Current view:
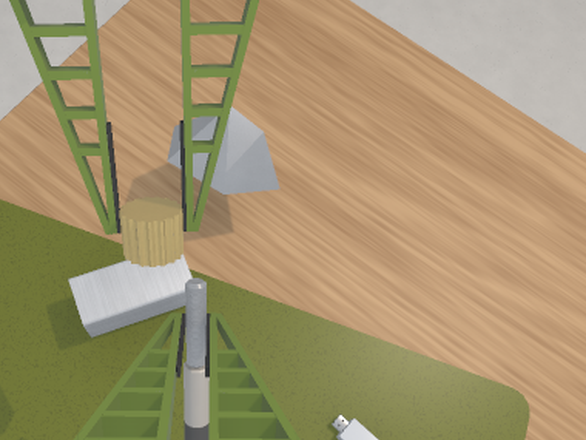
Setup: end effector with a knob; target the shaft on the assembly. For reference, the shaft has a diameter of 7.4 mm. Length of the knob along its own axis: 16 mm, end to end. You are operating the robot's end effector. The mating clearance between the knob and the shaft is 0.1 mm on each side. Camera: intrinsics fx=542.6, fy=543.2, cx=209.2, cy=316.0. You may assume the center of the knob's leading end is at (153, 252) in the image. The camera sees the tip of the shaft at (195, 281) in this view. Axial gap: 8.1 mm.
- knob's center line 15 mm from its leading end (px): (151, 211)
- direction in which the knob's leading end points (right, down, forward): [0.00, 0.82, 0.57]
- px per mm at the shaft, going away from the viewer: 1.2
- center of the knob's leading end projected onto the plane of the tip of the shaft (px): (154, 274)
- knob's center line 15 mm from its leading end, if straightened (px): (151, 209)

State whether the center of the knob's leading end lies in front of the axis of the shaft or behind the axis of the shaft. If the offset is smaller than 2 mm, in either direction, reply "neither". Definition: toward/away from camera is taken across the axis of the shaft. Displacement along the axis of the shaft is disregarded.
behind

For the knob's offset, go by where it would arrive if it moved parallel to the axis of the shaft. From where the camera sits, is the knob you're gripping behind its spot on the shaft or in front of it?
Behind

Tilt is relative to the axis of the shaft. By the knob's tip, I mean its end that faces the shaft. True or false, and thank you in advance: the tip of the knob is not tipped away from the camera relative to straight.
False

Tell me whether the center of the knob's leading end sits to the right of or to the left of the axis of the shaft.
left

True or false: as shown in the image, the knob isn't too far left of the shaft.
False
